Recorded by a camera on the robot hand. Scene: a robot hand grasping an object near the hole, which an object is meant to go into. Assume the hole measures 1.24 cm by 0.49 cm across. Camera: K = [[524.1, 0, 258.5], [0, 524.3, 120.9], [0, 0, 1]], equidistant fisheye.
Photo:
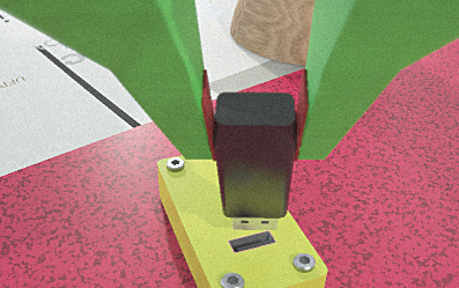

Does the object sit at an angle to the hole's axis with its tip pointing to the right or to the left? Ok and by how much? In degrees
2° right
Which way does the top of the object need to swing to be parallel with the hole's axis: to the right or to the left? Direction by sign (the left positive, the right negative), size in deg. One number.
-2
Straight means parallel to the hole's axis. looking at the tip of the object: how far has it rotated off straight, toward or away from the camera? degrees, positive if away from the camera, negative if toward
+24°
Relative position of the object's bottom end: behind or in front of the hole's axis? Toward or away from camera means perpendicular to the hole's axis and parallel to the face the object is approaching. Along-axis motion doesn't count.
In front
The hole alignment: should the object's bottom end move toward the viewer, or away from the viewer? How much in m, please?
0.0009 m away
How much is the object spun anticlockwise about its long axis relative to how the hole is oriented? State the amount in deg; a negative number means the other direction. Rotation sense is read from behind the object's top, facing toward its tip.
-23
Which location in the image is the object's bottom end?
(254, 222)
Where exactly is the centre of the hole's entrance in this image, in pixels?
(252, 241)
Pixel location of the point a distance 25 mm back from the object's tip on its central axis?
(254, 179)
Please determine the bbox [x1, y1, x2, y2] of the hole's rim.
[228, 230, 275, 252]
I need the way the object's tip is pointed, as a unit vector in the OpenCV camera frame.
[-0.01, 0.56, 0.83]
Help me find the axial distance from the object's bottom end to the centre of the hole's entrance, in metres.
0.0082
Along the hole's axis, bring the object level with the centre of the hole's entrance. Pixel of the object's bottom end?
(253, 243)
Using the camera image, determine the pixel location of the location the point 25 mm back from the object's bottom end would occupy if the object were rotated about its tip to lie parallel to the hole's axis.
(260, 147)
